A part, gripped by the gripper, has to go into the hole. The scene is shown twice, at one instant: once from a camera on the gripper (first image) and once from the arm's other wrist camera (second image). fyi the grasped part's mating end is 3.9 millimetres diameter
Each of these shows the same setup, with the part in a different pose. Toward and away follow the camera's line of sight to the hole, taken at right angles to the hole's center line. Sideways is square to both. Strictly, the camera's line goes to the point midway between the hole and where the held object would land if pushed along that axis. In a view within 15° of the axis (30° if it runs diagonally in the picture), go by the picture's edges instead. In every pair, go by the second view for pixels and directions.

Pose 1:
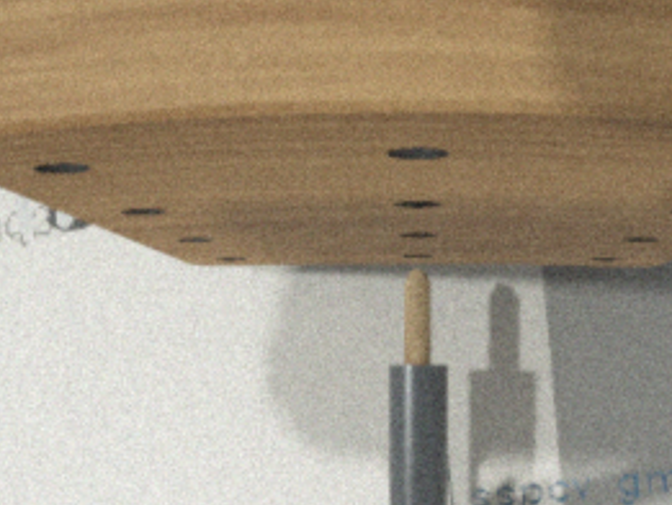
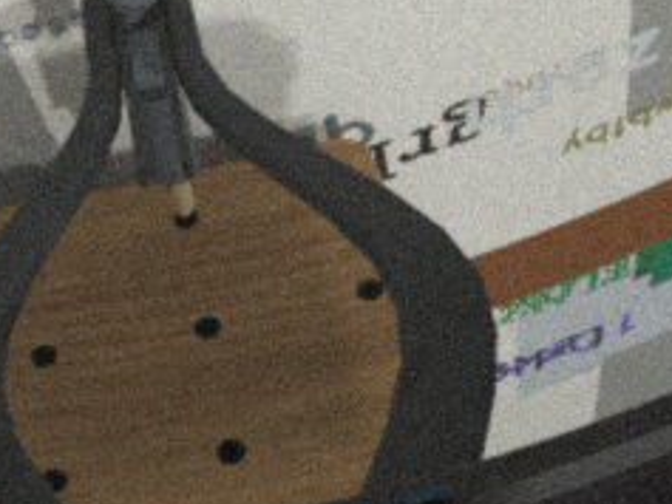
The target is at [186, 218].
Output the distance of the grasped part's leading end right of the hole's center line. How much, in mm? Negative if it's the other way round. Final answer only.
0
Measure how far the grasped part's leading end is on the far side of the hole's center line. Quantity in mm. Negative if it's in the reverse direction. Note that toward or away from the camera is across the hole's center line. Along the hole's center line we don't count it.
0
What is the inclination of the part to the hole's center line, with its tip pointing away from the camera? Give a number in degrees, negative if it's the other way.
0

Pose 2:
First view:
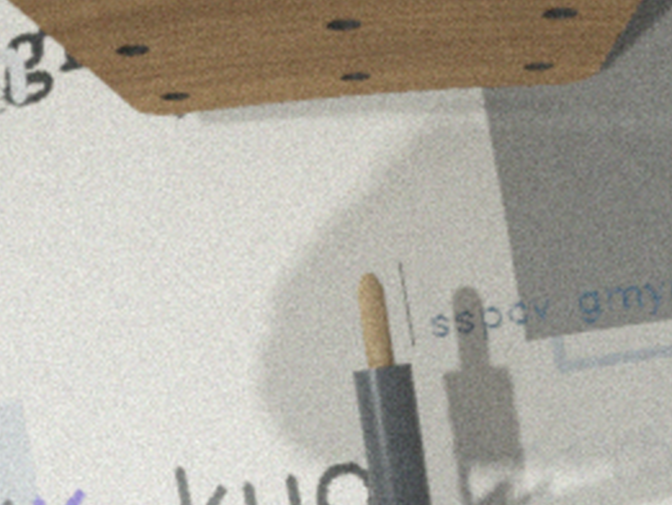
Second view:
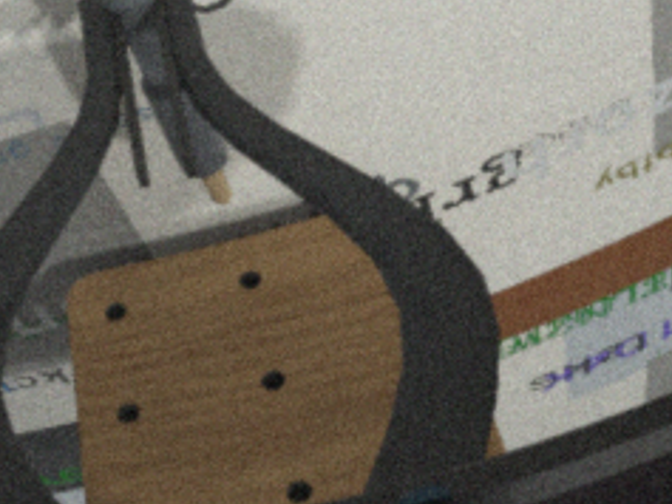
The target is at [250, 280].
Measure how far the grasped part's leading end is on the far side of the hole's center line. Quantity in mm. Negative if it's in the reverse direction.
-1

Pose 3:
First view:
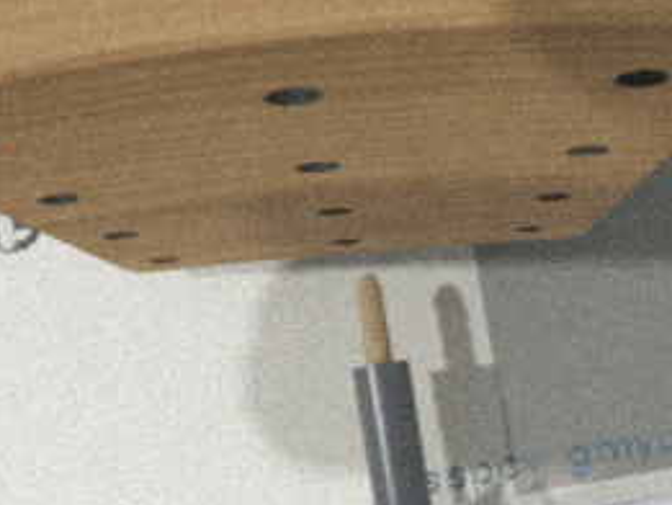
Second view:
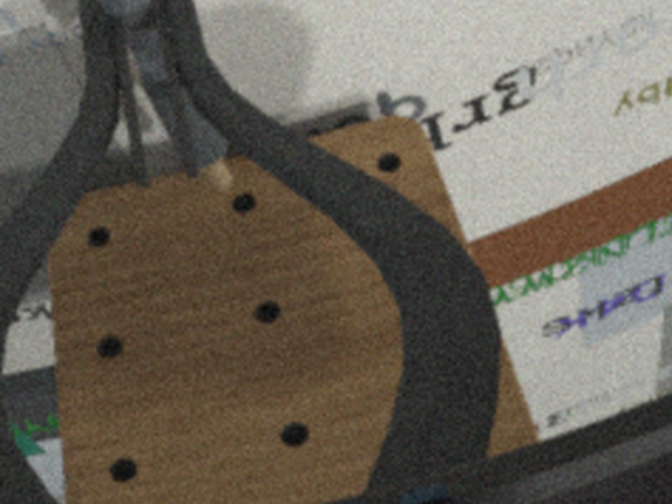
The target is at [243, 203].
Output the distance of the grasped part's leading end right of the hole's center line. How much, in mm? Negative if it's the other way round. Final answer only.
-2
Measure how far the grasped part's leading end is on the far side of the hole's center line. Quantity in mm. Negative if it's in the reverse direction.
2
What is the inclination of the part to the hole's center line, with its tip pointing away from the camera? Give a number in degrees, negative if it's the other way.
2

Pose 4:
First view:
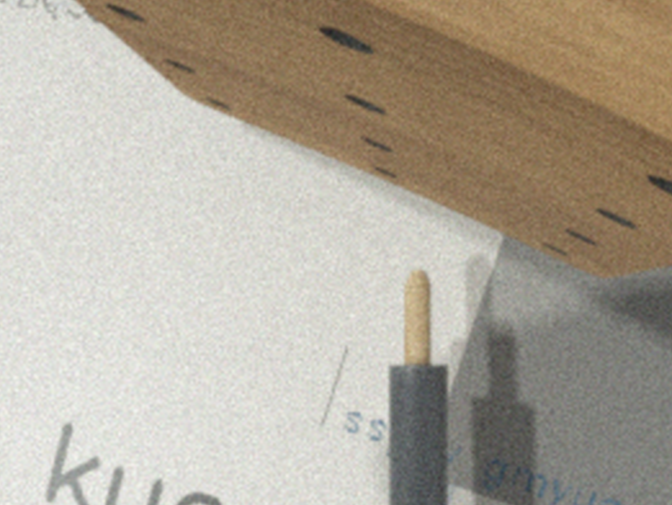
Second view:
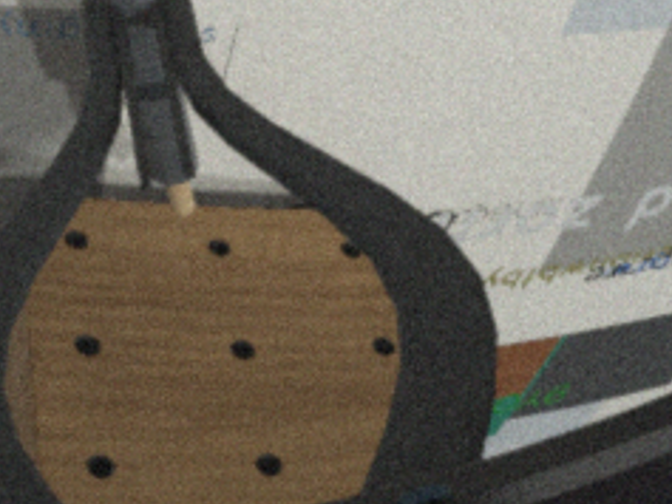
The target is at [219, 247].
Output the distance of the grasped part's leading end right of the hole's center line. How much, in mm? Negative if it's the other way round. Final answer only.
-8
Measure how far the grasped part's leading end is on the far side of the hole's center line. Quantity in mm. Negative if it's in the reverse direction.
-6
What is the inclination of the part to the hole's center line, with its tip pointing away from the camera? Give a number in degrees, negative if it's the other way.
14
